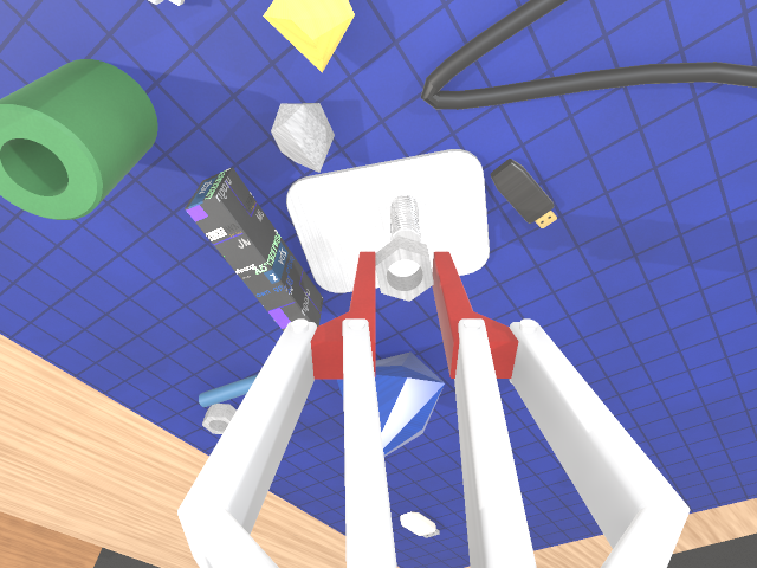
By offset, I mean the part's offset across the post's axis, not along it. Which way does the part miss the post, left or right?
left
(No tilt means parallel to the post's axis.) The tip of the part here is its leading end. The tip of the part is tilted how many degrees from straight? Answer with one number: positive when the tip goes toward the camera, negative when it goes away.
-8°
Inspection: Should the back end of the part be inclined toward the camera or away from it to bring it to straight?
The back end should be inclined 8° away from the camera.
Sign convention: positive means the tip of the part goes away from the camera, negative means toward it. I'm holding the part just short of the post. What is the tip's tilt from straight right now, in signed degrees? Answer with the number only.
8
